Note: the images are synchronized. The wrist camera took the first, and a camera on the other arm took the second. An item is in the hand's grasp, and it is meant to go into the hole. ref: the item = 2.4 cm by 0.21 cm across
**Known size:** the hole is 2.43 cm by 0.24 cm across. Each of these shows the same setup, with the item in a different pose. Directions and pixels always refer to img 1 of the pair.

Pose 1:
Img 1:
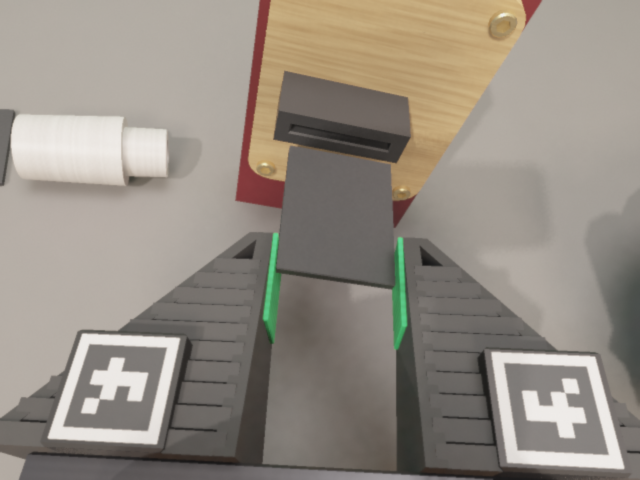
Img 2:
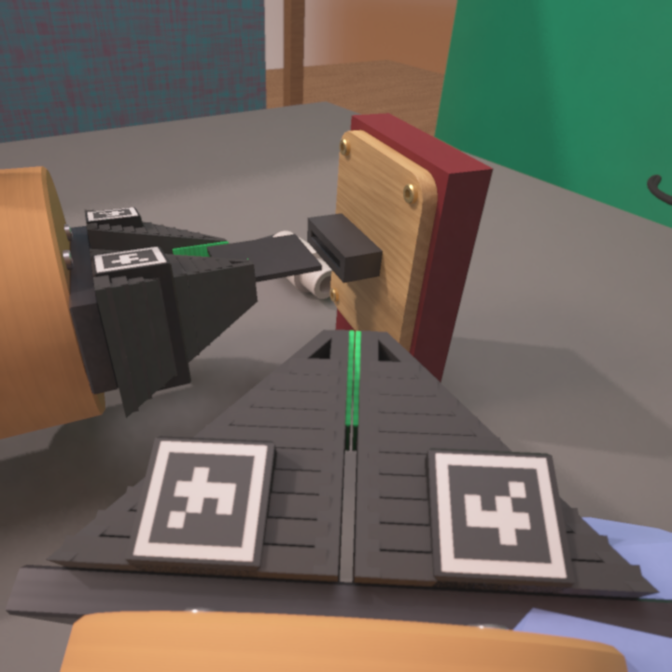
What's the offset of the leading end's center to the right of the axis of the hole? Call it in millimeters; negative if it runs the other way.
0
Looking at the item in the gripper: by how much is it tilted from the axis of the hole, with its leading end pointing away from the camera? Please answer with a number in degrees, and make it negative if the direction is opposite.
0
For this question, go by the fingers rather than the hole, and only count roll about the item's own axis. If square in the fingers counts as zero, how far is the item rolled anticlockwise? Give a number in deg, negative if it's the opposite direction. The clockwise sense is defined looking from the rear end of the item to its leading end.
-13
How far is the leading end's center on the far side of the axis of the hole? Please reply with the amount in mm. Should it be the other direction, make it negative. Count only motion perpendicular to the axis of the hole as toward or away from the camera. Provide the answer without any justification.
0
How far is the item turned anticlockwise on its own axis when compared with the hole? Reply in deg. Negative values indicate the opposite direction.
0
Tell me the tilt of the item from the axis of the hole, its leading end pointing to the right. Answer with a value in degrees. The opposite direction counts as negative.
0
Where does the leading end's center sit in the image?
(340, 157)
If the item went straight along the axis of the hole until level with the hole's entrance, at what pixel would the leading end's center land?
(340, 138)
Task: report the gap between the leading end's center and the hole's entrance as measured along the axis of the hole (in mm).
6

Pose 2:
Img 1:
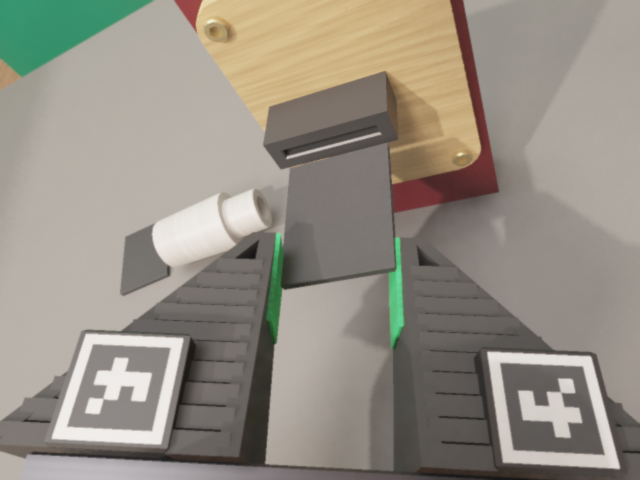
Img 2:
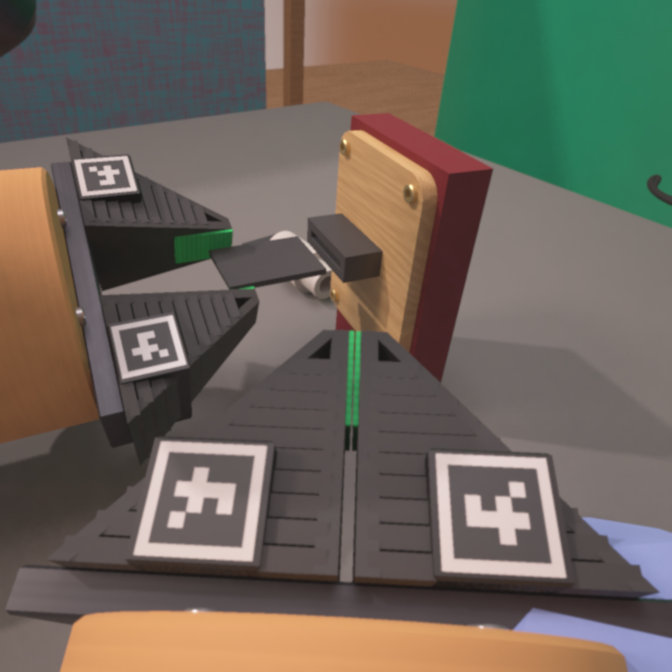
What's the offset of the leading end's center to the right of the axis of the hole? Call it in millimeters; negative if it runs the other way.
2
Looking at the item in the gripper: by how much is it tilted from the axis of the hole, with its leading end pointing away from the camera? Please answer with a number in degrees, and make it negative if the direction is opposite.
1
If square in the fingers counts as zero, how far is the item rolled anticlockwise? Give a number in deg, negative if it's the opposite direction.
22
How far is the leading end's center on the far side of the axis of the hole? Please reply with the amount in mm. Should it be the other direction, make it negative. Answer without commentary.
-1
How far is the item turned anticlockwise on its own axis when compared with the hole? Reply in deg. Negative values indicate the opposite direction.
-1
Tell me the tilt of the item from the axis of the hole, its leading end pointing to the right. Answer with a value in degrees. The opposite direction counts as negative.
-1
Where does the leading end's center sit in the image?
(338, 158)
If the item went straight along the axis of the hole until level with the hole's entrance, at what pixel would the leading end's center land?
(339, 139)
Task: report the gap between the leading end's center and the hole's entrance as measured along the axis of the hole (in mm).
6

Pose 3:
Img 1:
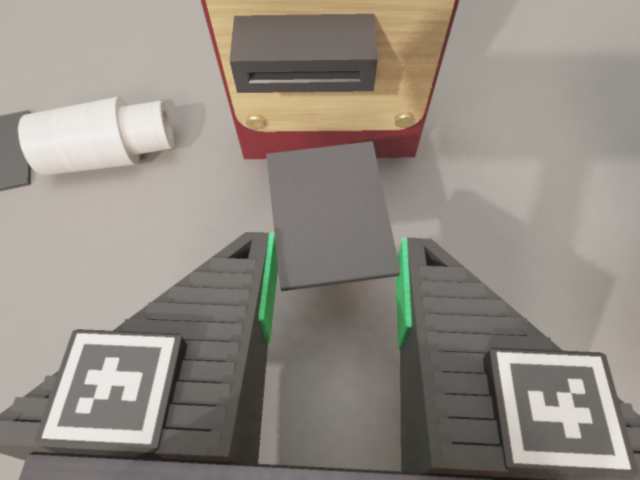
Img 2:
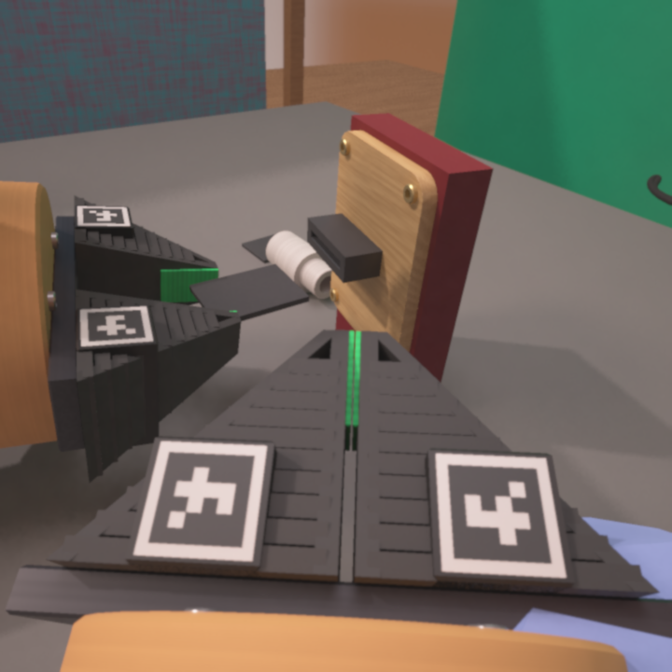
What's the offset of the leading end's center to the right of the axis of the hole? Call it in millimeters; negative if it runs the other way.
3
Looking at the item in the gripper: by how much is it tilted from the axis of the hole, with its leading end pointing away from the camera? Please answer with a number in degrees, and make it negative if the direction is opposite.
0
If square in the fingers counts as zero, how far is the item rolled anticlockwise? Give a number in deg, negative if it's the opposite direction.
0
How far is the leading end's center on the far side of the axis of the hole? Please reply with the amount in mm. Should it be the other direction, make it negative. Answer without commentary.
9
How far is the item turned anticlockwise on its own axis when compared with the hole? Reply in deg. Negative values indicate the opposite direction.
0
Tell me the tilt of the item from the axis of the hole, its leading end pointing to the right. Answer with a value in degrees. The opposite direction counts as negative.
-7
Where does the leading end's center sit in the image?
(319, 149)
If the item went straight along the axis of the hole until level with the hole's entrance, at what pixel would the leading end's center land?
(319, 103)
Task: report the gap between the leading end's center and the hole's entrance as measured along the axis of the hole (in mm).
13

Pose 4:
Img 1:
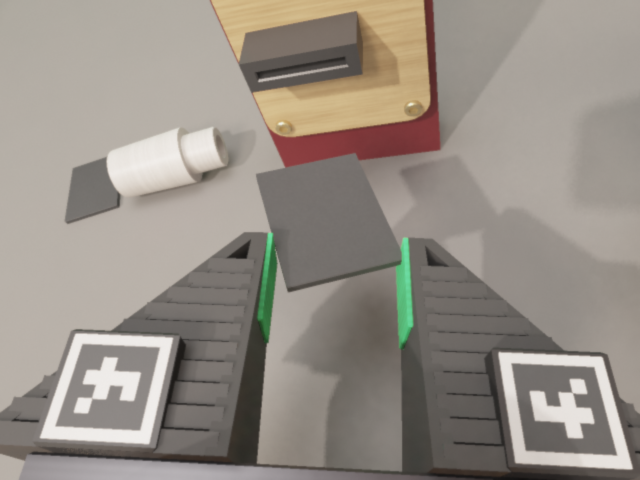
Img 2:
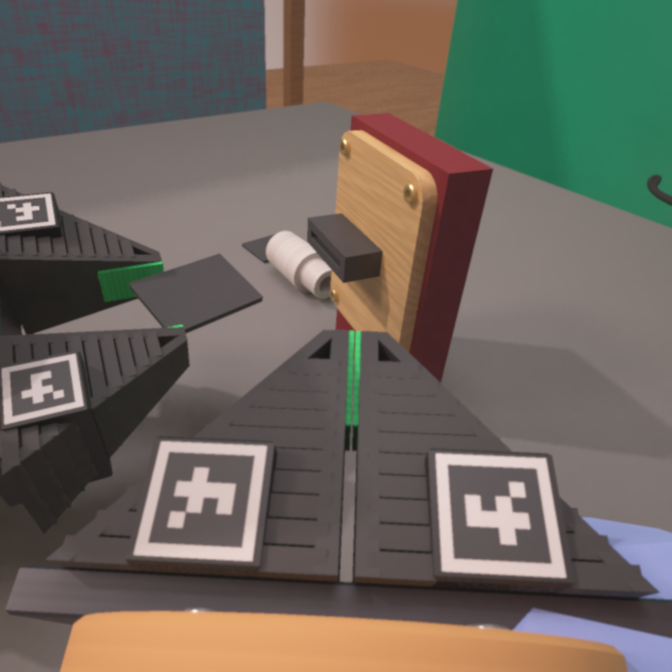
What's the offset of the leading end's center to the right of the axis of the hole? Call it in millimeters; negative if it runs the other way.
4
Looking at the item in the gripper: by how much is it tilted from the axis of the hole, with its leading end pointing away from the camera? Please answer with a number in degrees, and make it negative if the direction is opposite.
7
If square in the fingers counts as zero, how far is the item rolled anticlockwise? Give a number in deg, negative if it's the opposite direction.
1
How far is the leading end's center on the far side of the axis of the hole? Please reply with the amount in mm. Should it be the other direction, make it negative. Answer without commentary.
3
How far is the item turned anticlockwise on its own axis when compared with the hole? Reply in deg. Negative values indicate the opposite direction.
-13
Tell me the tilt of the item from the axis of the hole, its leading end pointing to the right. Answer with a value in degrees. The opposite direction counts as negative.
-18
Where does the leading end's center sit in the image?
(306, 166)
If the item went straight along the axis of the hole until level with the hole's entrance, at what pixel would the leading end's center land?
(313, 79)
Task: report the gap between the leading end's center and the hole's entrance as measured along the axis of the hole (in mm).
31

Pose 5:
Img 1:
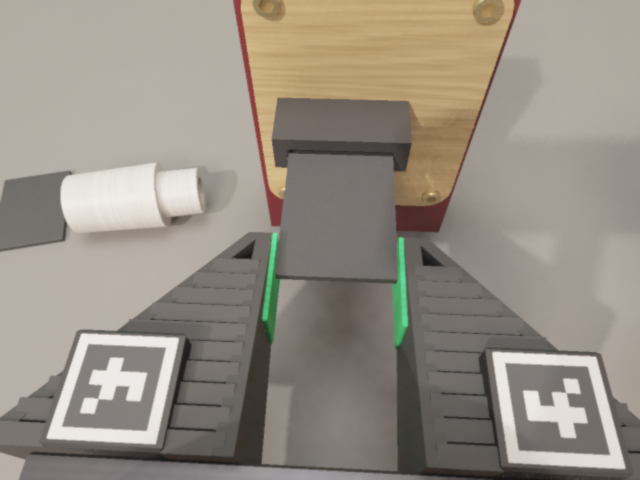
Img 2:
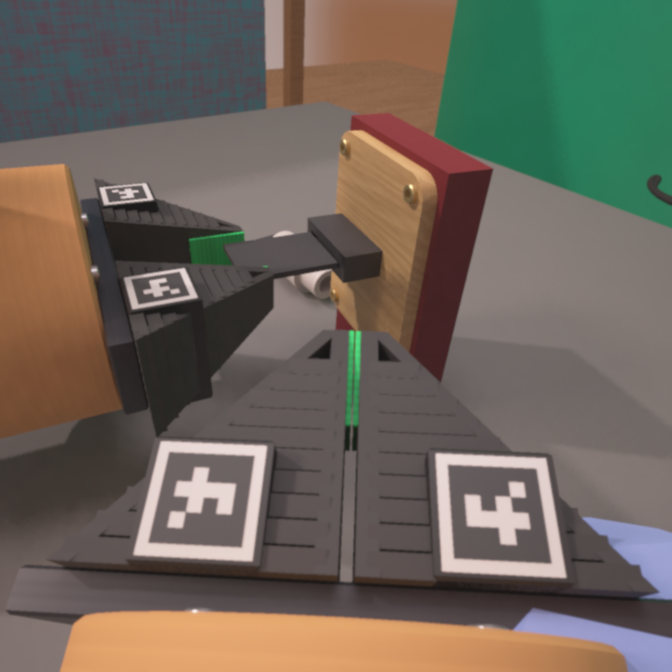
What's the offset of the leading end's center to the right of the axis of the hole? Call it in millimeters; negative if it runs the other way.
0
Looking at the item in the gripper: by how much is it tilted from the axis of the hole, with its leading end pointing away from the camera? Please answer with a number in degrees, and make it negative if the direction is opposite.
0
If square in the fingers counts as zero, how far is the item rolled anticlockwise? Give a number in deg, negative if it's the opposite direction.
0
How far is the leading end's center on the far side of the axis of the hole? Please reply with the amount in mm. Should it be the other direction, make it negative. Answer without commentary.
0
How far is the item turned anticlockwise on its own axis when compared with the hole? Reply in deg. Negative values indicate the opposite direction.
0
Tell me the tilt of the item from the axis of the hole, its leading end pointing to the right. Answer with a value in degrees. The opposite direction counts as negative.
0
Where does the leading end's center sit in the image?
(340, 157)
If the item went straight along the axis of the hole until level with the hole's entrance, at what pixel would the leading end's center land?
(340, 155)
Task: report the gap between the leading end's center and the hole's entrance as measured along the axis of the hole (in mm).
1
